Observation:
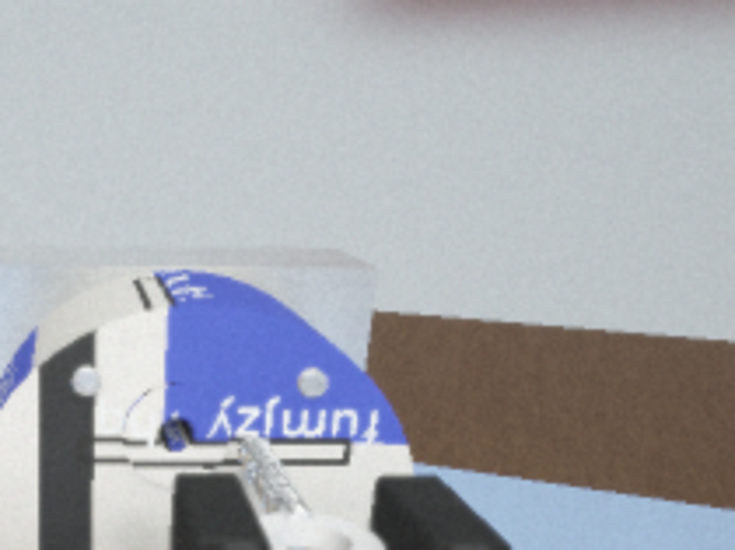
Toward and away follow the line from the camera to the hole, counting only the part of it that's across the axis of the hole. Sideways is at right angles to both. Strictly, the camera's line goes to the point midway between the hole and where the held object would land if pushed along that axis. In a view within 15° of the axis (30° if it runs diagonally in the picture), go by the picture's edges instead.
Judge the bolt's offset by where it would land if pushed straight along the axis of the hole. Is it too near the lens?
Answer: No

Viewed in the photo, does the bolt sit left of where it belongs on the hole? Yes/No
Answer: No

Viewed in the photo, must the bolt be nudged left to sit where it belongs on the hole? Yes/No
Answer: Yes
